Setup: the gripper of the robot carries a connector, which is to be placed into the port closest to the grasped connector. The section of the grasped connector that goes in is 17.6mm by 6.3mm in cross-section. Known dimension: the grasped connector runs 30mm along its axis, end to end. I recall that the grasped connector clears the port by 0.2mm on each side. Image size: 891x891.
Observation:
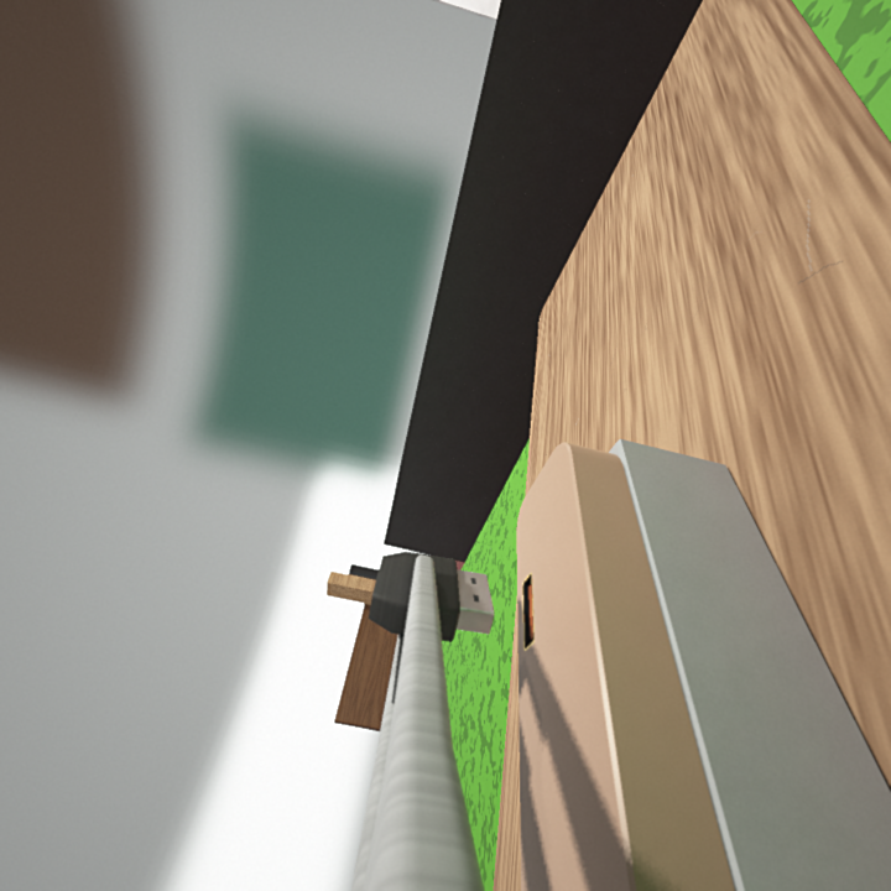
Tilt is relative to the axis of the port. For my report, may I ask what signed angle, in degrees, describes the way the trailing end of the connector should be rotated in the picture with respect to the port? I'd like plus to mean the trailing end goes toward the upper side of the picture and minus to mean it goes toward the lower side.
+3°
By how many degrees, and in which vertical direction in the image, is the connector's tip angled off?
3° up
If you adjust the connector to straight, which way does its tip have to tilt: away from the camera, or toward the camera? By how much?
Away from the camera, 2 degrees
